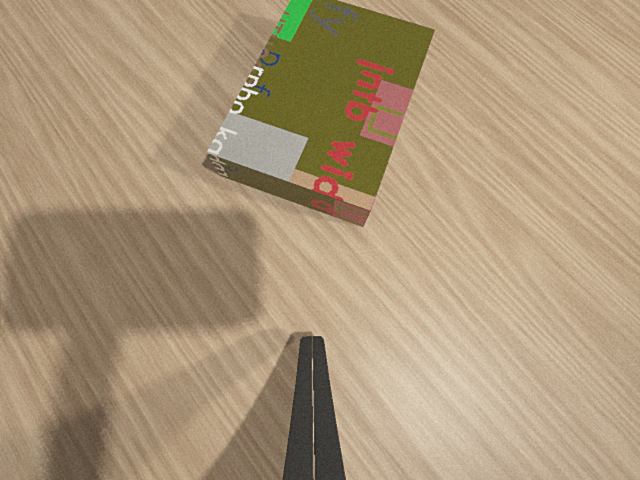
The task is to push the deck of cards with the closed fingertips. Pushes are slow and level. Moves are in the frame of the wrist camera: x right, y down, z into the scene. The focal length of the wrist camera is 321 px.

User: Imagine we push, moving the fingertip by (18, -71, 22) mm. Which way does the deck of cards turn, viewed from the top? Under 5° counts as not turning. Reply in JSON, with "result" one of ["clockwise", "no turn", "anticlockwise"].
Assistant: {"result": "anticlockwise"}
